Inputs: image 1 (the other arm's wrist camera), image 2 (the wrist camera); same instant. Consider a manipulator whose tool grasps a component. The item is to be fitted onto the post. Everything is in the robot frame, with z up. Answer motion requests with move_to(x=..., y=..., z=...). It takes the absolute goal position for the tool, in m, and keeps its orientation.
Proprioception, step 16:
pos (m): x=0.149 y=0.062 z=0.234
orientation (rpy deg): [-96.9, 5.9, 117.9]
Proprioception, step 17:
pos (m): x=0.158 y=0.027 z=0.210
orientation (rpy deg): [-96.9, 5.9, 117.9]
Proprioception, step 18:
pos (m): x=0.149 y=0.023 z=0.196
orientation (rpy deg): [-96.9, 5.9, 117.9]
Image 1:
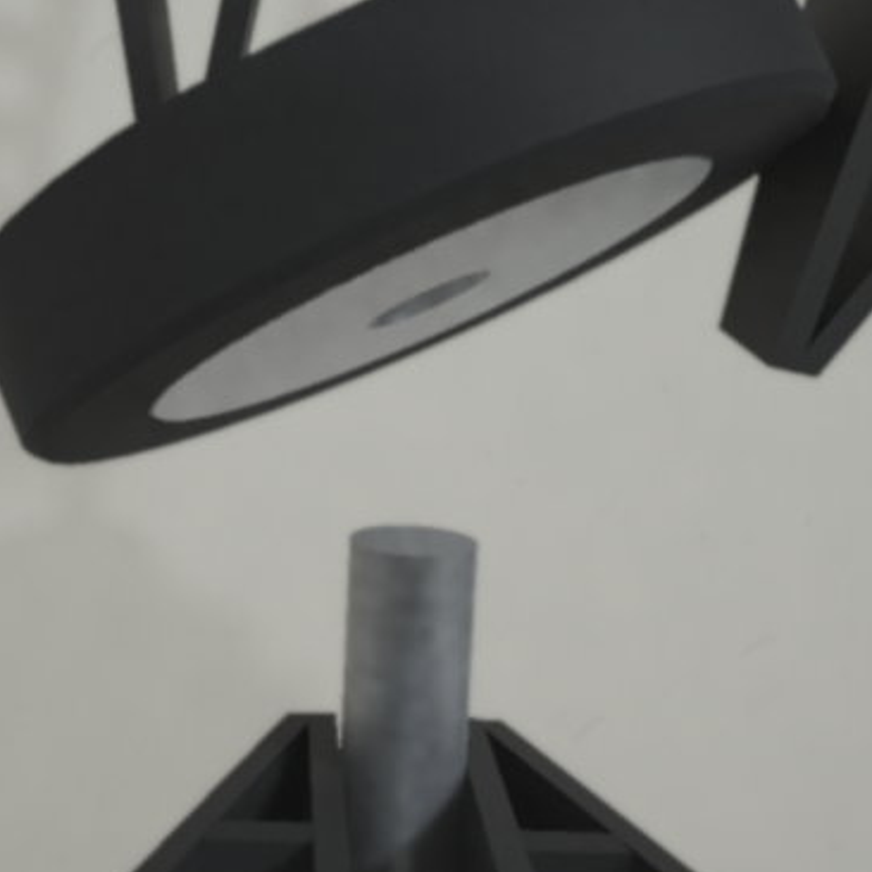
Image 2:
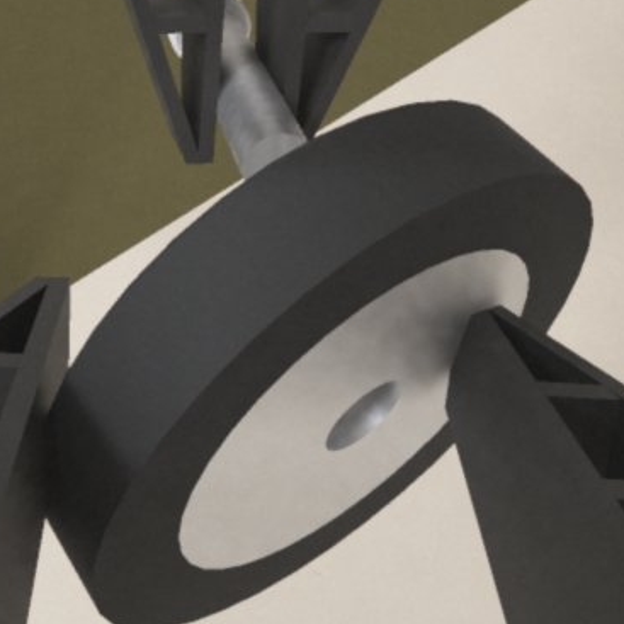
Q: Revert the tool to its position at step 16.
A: move_to(x=0.149, y=0.062, z=0.234)
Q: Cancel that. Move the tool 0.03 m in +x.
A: move_to(x=0.179, y=0.023, z=0.196)
